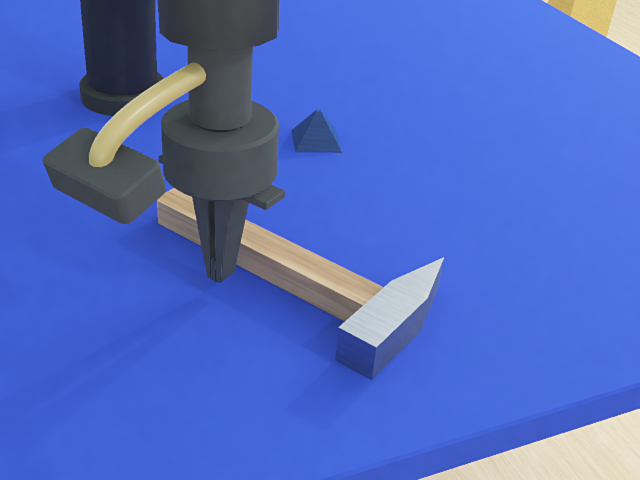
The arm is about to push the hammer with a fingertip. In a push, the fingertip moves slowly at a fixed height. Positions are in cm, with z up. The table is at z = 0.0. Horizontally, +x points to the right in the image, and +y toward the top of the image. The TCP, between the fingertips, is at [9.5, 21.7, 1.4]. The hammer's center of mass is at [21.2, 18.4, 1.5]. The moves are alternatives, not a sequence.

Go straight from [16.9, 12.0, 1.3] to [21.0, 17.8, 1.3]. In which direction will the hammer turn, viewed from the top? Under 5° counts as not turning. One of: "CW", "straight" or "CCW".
straight

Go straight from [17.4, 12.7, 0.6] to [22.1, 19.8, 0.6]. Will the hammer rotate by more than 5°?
No

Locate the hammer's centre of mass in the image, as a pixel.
[377, 311]
